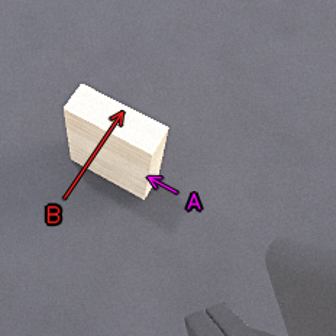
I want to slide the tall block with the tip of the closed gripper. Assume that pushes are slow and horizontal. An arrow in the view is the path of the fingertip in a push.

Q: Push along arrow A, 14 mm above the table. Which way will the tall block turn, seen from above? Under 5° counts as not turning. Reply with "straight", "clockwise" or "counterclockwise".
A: straight
